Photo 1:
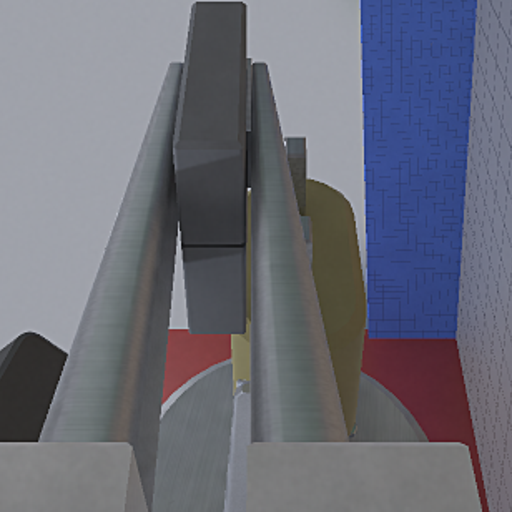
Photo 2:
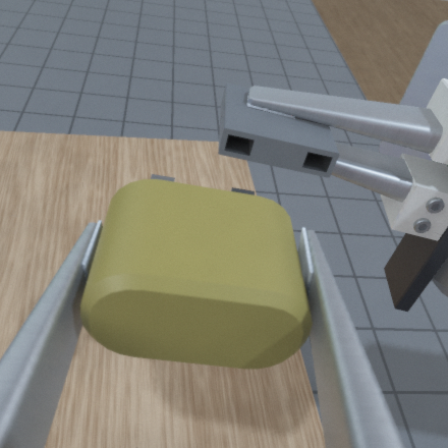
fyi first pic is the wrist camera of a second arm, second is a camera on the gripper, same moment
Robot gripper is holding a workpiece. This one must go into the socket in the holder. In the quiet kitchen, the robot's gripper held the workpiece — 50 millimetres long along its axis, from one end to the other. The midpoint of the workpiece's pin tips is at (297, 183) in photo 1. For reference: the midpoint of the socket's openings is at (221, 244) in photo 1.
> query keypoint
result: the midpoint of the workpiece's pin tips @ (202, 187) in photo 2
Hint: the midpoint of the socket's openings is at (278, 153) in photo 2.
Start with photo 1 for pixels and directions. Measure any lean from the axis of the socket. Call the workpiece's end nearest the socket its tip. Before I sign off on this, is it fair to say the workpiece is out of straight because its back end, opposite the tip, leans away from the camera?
No

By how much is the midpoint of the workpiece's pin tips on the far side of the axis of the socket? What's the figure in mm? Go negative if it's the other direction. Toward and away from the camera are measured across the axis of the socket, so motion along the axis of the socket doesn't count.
18

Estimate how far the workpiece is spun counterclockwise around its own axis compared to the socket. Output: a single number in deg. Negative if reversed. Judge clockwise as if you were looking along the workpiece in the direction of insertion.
1

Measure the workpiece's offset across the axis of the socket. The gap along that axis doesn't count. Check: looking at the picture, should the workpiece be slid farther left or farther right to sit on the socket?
Farther left

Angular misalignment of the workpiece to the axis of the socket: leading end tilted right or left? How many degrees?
left, 1°

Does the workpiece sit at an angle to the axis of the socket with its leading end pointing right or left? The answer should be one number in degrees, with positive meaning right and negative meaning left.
-1

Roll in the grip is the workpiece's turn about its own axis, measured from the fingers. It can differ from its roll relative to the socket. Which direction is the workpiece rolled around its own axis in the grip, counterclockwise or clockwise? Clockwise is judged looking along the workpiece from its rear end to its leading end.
clockwise
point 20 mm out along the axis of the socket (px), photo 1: (224, 326)
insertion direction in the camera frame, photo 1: [0.00, -0.80, -0.60]
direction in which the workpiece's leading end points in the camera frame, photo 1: [-0.02, -0.82, -0.57]
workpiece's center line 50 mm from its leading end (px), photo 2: (198, 332)
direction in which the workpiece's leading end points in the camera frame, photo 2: [-0.02, -0.67, 0.74]
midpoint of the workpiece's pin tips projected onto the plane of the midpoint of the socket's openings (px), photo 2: (203, 179)
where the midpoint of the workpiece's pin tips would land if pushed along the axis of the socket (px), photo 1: (298, 164)
